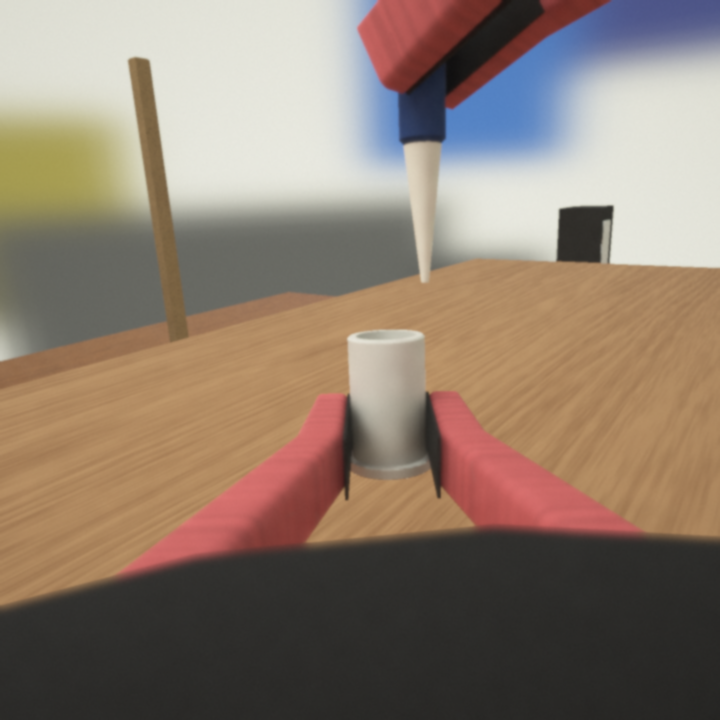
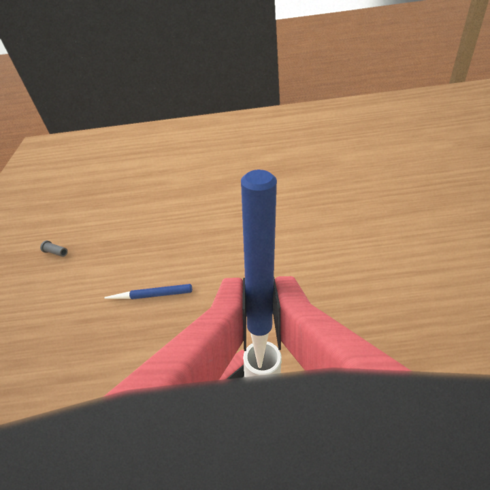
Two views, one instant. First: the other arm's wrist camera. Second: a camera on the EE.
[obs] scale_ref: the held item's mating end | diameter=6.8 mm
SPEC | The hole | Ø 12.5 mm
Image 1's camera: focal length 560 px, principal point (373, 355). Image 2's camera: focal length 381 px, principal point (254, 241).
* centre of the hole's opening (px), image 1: (385, 335)
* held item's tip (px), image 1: (425, 282)
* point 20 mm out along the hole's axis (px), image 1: (382, 235)
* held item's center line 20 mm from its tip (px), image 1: (423, 171)
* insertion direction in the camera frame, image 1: [0.04, 0.98, 0.19]
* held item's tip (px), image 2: (259, 366)
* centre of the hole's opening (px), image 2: (262, 356)
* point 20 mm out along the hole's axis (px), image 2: (262, 327)
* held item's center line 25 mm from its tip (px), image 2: (259, 325)
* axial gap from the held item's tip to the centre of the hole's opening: 11.0 mm
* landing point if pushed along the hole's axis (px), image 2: (259, 381)
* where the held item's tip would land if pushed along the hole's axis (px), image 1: (426, 340)
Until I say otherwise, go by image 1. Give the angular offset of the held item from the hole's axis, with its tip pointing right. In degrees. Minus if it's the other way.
0
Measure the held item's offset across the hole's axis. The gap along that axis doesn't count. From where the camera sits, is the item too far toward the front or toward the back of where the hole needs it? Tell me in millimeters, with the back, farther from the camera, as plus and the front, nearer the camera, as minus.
-7.6 mm
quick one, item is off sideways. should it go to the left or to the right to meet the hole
to the left
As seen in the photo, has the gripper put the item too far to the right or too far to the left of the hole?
It has put it too far to the right.
